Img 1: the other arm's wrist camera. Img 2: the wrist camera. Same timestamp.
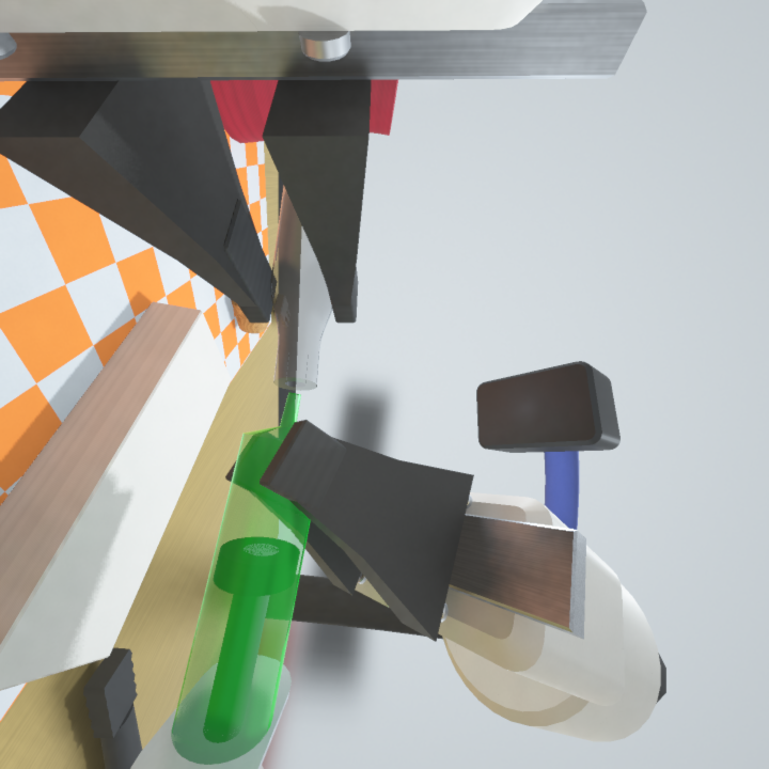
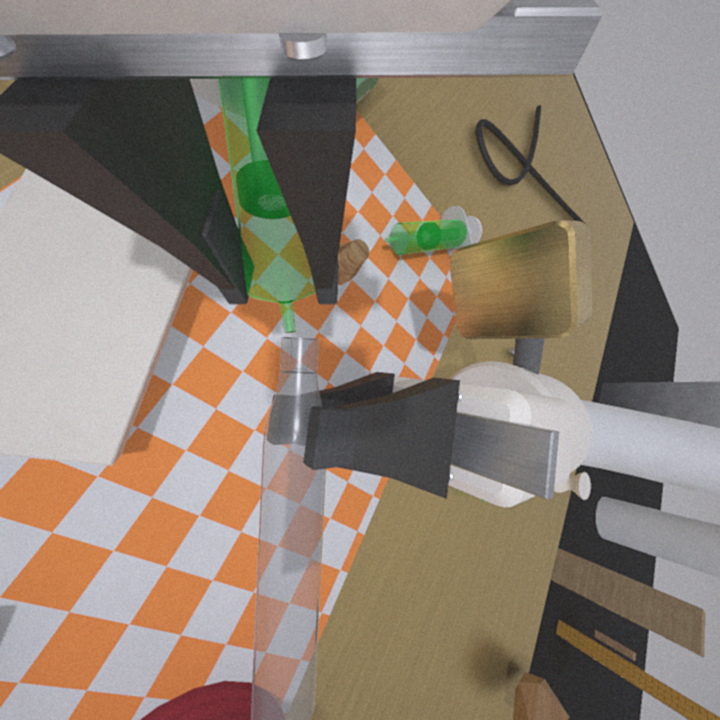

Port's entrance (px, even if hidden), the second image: (300, 338)
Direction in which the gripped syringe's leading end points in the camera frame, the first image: [0.15, -0.97, 0.19]
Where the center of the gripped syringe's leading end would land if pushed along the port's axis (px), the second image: (289, 337)
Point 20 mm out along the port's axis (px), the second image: (303, 269)
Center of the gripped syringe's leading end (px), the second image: (290, 332)
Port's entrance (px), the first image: (295, 384)
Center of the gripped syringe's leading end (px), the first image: (294, 393)

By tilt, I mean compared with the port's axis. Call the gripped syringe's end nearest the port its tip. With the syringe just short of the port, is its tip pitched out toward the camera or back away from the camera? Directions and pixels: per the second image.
Out toward the camera

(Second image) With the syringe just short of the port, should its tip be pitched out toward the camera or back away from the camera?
Back away from the camera

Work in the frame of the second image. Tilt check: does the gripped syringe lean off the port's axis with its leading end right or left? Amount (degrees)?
Right, 10°

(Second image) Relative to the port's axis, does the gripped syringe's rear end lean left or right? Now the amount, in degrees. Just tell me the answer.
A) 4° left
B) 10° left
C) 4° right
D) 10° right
B
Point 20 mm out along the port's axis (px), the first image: (287, 465)

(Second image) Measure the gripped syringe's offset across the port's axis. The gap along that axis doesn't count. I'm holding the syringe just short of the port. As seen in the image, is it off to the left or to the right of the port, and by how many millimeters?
To the left, 3.0 mm

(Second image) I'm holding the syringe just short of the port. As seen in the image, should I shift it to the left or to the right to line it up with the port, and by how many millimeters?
To the right, 3.0 mm
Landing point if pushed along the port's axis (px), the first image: (295, 387)
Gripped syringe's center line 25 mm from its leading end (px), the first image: (273, 492)
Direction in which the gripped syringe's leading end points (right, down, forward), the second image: [0.14, 0.99, -0.03]
